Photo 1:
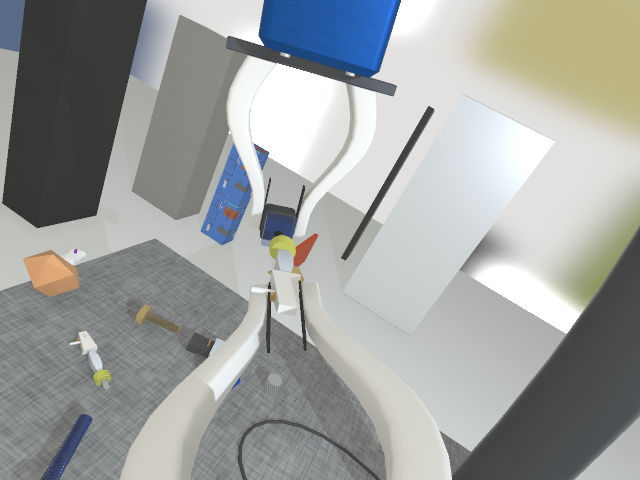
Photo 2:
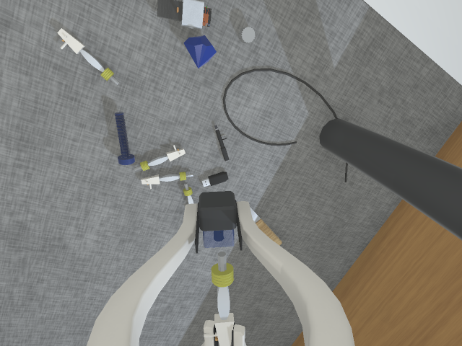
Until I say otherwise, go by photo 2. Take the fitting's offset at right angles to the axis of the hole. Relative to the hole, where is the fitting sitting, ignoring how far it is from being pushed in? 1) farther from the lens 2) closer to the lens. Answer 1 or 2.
2
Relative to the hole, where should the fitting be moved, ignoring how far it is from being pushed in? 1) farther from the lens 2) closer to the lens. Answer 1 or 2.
1
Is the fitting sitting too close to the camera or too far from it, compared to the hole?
Too close
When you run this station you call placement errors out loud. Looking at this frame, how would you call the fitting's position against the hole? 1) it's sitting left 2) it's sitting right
2
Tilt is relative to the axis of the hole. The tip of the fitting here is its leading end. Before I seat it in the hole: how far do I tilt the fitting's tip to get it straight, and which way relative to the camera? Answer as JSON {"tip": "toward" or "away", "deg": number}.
{"tip": "toward", "deg": 4}
